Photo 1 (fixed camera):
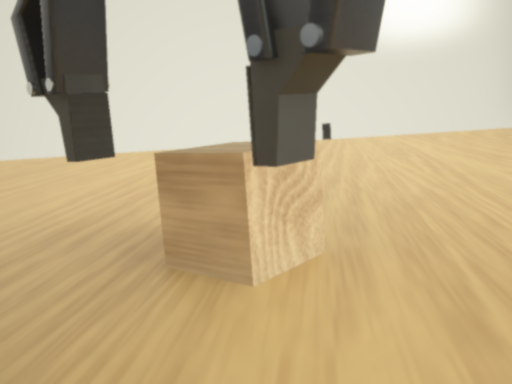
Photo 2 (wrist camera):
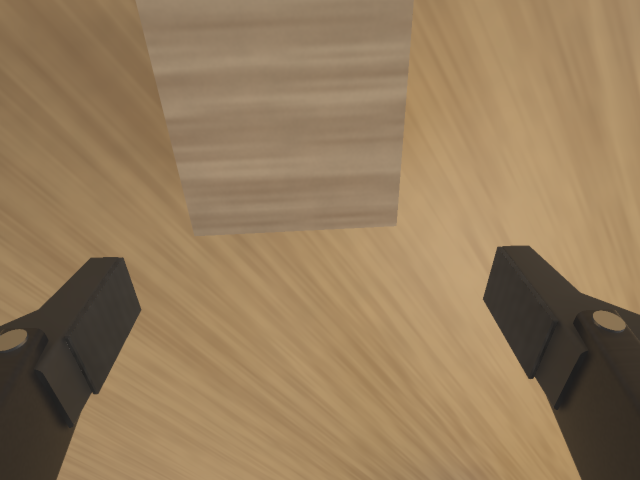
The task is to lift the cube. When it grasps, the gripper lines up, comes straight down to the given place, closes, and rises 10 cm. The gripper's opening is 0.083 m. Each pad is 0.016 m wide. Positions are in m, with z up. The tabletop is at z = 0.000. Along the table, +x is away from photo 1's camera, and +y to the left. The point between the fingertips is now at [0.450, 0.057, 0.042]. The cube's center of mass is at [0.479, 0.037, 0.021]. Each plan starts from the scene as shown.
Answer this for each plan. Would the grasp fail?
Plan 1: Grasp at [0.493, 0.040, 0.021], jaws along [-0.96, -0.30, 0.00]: Yes.
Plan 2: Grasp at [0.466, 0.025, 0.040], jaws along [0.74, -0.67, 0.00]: No.
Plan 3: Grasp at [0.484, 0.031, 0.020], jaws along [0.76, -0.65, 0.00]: No.
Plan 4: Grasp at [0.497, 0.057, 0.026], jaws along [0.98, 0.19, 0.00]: Yes.
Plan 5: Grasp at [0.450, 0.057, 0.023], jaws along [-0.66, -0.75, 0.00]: Yes.
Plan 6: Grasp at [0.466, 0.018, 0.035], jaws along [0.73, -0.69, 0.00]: No.
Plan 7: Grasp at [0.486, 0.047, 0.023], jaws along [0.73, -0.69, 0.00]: No.
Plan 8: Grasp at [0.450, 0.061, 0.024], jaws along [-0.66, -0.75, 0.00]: Yes.
